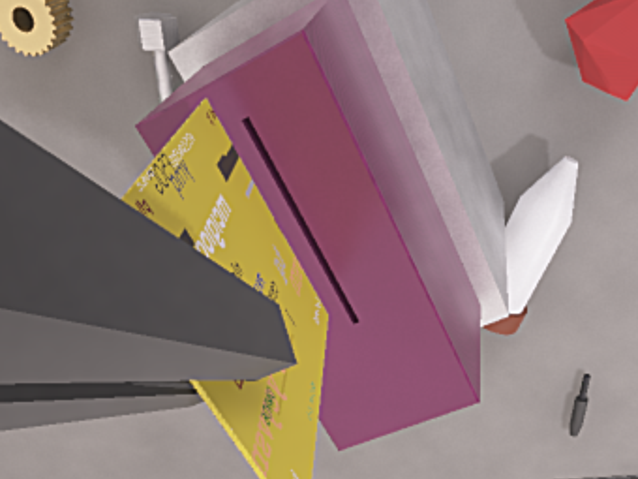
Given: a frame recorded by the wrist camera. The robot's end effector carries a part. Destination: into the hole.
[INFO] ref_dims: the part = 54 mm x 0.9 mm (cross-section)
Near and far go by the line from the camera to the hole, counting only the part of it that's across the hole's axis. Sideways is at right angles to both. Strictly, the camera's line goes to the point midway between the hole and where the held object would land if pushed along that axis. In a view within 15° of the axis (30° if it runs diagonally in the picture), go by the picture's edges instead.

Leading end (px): (270, 216)
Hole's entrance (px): (305, 228)
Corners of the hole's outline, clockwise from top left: (242, 122), (249, 118), (358, 320), (352, 323)
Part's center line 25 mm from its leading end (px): (258, 255)
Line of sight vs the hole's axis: 24.0°
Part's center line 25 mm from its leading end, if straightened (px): (246, 261)
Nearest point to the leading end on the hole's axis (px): (297, 245)
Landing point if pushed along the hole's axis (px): (279, 200)

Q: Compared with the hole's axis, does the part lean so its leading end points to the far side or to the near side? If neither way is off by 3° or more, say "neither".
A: Far side

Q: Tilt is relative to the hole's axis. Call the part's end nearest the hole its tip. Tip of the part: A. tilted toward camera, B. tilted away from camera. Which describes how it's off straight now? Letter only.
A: B

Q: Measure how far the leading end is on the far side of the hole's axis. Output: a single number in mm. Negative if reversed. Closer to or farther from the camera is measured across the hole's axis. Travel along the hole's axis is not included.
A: -3.0

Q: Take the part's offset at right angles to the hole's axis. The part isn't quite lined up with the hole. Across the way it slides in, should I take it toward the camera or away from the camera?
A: away
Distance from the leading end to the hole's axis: 8.8 mm
